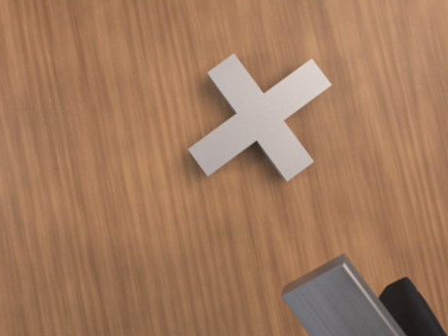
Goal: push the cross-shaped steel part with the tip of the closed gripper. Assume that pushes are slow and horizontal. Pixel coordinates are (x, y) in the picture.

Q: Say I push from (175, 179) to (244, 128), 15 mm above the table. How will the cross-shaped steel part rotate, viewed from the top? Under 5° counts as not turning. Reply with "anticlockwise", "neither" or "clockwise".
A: neither
